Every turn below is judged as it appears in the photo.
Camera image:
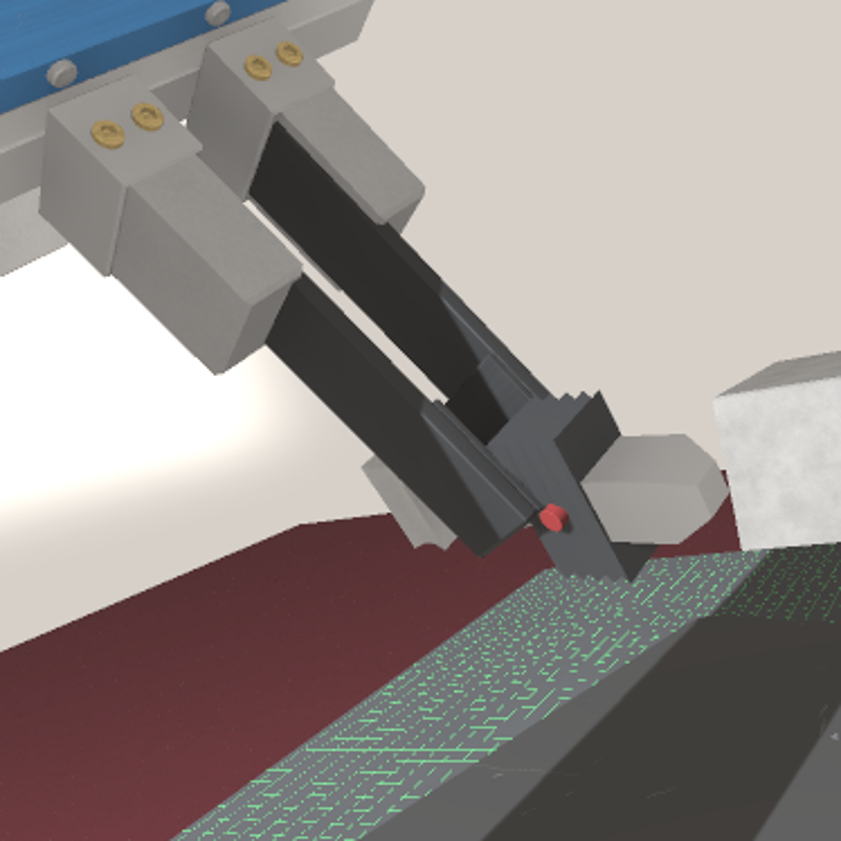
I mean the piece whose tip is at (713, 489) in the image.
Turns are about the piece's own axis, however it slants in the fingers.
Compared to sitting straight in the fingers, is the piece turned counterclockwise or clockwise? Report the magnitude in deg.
2° counterclockwise
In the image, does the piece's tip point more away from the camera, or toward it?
Toward
